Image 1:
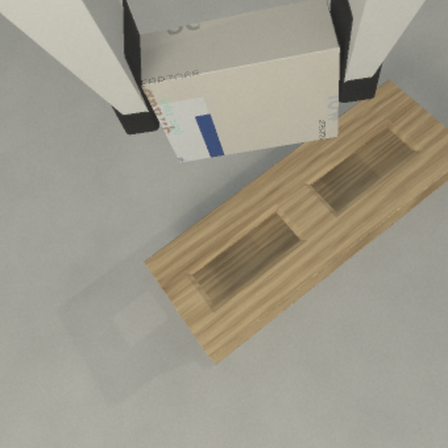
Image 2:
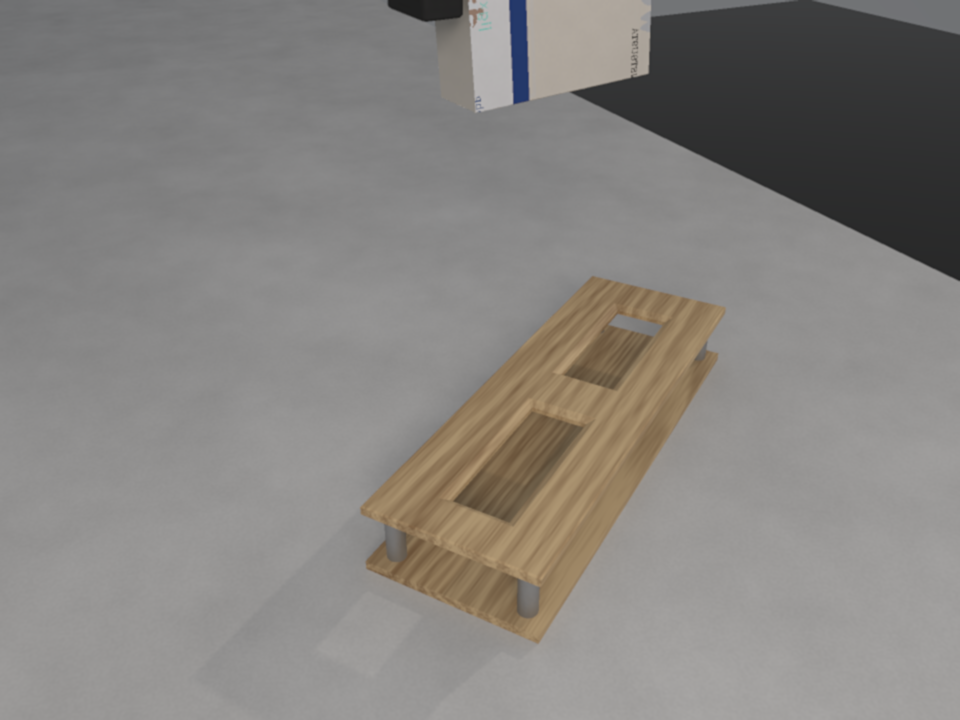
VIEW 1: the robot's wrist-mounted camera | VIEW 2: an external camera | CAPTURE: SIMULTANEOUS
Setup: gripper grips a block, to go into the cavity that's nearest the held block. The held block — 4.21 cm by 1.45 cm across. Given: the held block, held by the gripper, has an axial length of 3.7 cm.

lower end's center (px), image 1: (253, 127)
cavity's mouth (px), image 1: (246, 256)
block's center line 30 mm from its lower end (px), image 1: (238, 60)
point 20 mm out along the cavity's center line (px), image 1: (242, 241)
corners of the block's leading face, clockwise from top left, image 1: (177, 118), (326, 91), (337, 136), (180, 162)
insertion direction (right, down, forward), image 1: [0.17, 0.46, 0.87]
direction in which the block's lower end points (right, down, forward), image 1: [0.22, 0.48, 0.85]
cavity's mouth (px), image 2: (522, 455)
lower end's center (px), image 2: (546, 85)
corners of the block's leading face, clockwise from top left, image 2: (441, 97), (607, 61), (648, 73), (475, 113)
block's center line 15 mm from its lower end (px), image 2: (544, 10)
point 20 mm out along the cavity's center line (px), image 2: (523, 389)
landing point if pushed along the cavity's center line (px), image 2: (534, 424)
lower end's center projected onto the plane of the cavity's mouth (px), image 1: (267, 230)

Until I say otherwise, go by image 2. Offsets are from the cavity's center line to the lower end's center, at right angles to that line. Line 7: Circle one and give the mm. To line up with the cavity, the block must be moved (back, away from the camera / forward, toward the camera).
Forward, toward the camera, 13 mm

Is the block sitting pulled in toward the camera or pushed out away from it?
Pushed out away from the camera, 13 mm.

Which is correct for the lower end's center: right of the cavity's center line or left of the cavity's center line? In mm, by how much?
right, 3 mm

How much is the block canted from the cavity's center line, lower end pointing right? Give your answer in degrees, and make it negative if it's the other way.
3

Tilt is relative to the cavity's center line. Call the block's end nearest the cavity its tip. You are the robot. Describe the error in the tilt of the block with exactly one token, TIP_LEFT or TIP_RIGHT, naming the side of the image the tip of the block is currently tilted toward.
TIP_RIGHT

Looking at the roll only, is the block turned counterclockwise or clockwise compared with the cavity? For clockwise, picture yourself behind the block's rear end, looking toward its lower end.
clockwise

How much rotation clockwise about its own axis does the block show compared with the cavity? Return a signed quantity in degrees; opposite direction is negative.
31

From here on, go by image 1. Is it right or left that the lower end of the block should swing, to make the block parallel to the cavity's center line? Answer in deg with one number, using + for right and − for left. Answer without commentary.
-3

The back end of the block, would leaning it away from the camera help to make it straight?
No

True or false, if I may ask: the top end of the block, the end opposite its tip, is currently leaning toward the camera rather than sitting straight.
False
